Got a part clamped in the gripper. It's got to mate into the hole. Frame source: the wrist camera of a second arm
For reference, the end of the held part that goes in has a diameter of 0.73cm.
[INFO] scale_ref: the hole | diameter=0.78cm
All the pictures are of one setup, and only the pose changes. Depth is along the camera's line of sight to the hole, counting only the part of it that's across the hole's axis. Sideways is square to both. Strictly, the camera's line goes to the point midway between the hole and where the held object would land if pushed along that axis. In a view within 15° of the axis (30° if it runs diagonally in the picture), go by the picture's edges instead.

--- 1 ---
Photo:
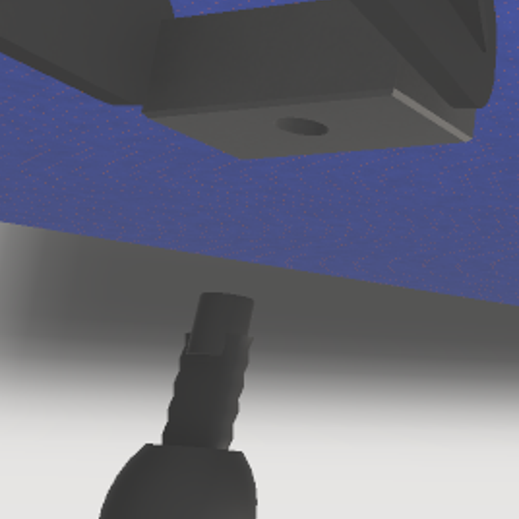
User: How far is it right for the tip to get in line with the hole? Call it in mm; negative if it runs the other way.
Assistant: 5.9
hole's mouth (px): (301, 126)
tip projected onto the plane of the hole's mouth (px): (259, 122)

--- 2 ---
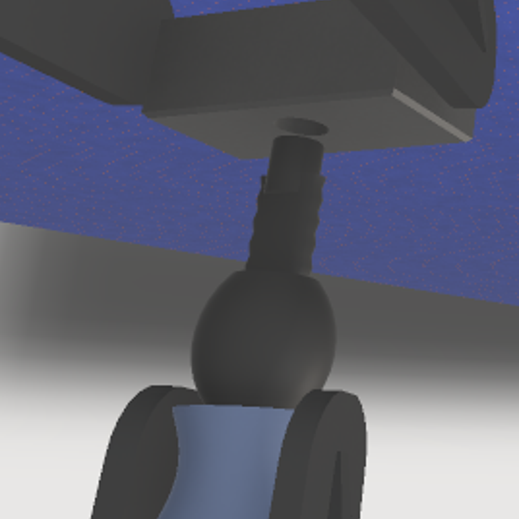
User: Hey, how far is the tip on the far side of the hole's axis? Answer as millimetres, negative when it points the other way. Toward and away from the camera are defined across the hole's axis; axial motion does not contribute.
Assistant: 0.0
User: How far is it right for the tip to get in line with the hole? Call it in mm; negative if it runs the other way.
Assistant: 0.0
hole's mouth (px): (301, 126)
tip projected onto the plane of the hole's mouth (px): (301, 126)

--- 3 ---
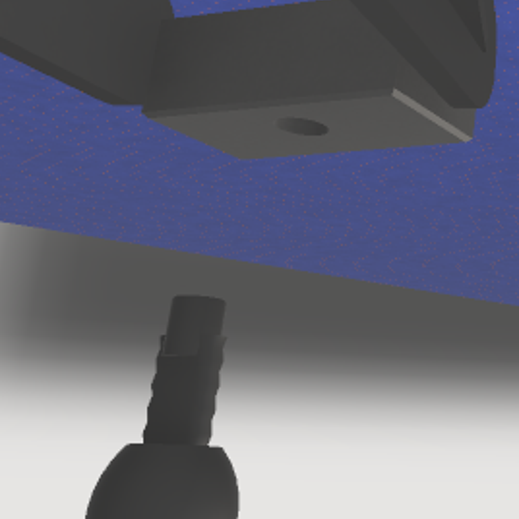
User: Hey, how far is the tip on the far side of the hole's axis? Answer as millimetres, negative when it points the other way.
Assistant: 8.6
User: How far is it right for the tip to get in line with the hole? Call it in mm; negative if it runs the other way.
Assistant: 9.6
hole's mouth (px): (301, 126)
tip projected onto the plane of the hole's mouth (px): (230, 132)

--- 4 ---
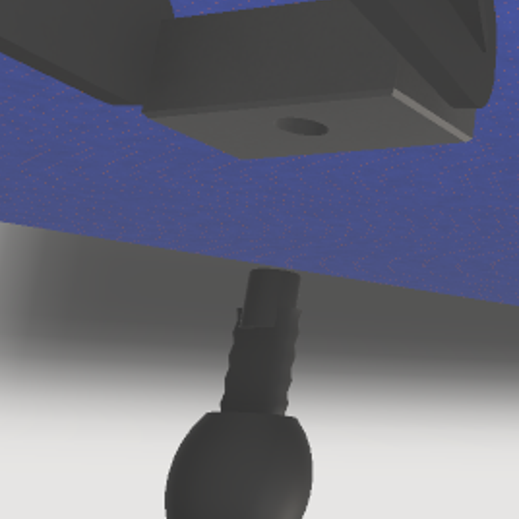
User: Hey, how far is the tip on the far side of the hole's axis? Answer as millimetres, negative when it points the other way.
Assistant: 6.1
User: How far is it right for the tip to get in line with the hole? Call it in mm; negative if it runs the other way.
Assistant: 0.2
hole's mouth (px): (301, 126)
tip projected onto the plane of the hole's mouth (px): (297, 138)

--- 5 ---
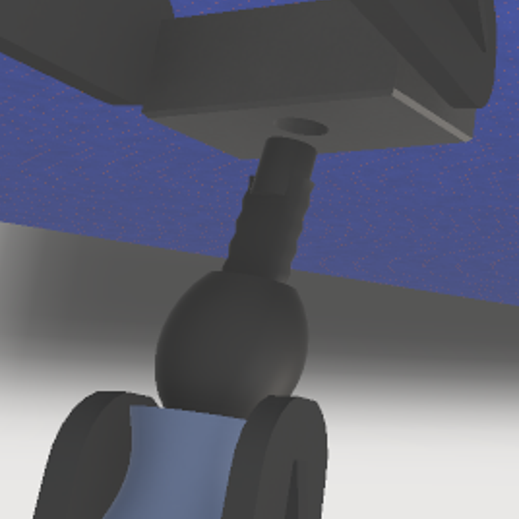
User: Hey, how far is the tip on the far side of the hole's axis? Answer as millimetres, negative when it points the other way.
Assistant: -3.4
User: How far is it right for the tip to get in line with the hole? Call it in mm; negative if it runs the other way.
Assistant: 0.9
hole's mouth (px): (301, 126)
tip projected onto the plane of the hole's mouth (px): (296, 118)

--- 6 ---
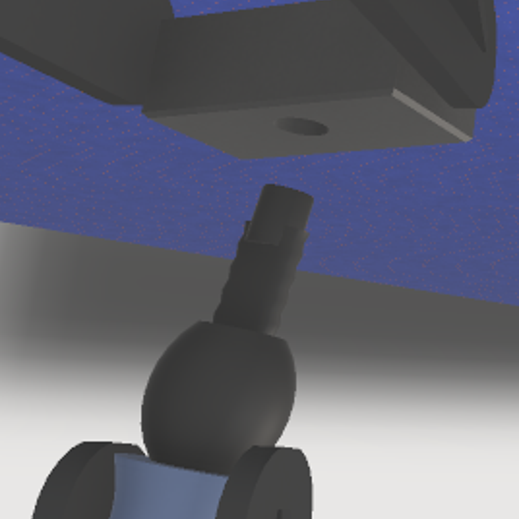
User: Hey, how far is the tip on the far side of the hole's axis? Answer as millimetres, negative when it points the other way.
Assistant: -1.5
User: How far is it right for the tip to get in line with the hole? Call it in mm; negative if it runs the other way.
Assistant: 0.2
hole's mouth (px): (301, 126)
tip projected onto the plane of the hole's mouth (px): (300, 123)

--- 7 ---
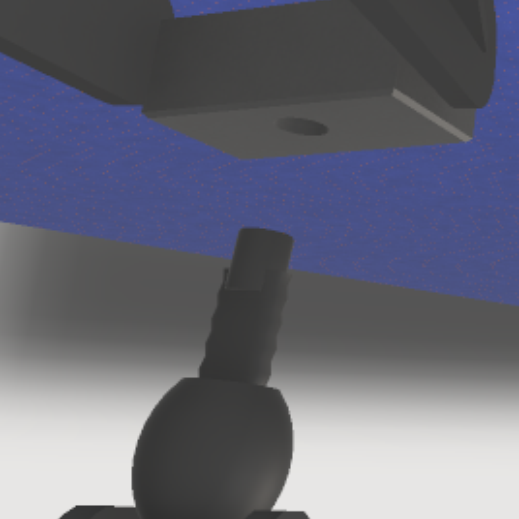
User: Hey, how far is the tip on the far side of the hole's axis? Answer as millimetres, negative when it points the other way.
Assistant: -6.3
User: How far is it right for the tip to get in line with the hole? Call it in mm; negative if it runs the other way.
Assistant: 2.2
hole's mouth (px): (301, 126)
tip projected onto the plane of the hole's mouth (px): (288, 110)

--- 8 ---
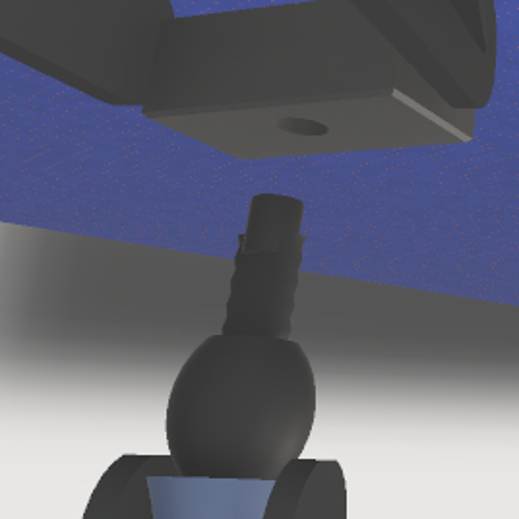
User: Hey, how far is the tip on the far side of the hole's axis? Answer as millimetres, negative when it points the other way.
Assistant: 0.8
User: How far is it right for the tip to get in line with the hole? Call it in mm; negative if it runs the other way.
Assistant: 1.5
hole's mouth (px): (301, 126)
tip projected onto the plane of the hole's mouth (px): (290, 126)
